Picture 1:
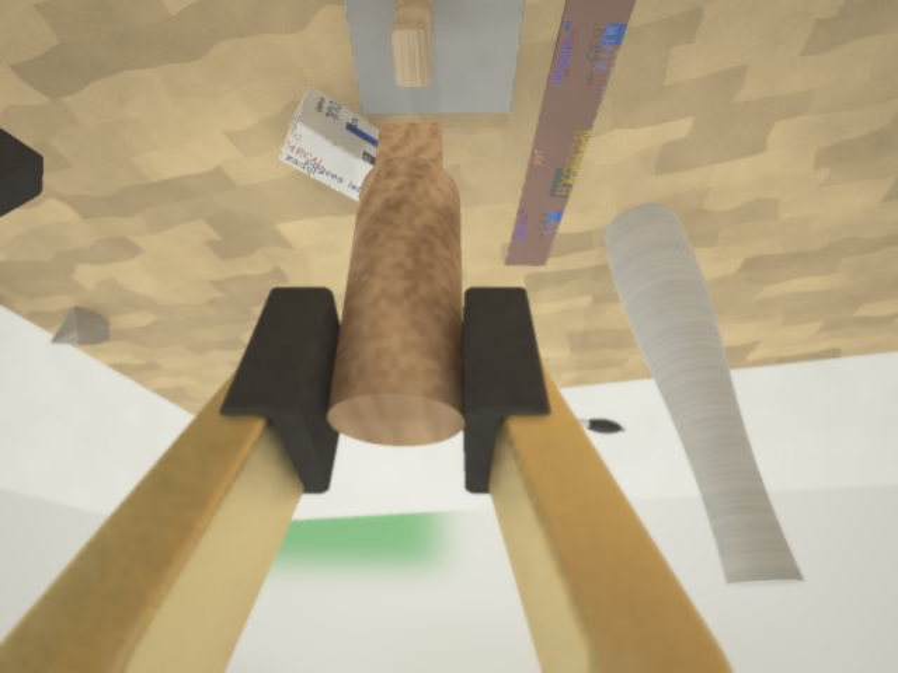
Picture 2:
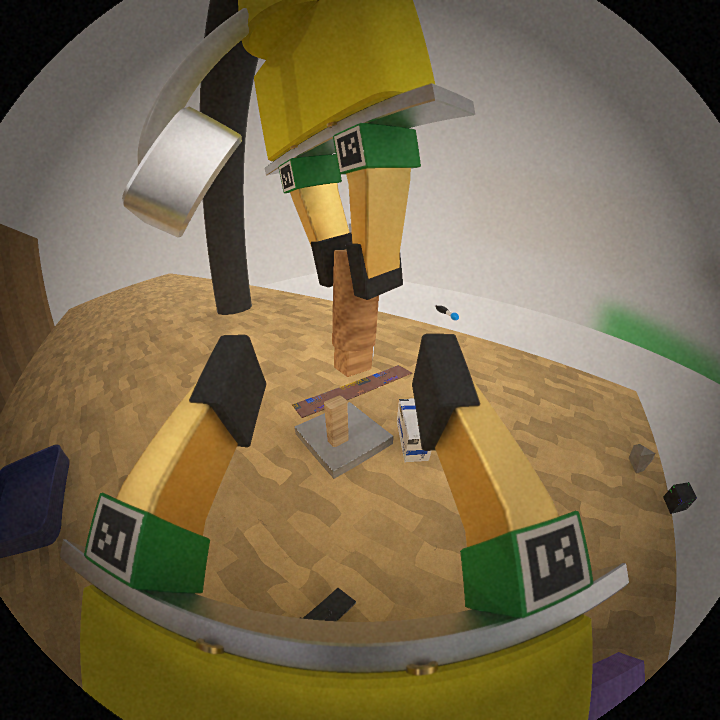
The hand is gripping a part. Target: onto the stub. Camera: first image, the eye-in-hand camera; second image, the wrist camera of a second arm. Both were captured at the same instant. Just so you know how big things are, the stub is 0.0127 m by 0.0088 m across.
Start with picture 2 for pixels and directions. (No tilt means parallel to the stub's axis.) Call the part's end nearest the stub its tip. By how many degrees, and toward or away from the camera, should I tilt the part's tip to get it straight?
2 degrees, away from the camera.
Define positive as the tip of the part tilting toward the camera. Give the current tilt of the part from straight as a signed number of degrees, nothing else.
2
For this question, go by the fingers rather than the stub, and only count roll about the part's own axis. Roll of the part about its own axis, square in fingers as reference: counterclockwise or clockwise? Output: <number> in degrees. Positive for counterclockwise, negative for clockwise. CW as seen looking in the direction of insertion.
0
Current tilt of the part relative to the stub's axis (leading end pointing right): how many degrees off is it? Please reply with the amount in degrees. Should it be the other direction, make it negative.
-3
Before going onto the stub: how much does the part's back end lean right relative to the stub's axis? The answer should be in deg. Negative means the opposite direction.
3
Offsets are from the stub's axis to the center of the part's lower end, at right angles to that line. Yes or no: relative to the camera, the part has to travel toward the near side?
Yes
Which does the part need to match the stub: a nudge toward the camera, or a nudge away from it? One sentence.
It needs a nudge toward the camera.
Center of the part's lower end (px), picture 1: x=413, y=156
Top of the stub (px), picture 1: x=412, y=59
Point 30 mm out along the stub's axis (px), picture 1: x=406, y=132
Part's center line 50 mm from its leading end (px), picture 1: x=402, y=337
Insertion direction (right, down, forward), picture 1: [0.00, -0.83, 0.56]
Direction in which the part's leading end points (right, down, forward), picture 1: [0.01, -0.86, 0.51]
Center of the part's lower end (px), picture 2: x=352, y=368
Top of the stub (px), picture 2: x=335, y=402
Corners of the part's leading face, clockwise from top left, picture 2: x=333, y=367, x=357, y=360, x=372, y=369, x=347, y=377
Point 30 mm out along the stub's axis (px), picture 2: x=333, y=357
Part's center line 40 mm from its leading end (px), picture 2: x=356, y=300
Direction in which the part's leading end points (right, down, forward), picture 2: [-0.05, 0.90, 0.44]
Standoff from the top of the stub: 0.0184 m
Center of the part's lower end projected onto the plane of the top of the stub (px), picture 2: x=353, y=394
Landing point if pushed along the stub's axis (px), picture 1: x=415, y=113
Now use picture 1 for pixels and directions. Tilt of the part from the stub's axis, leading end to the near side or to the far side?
Near side
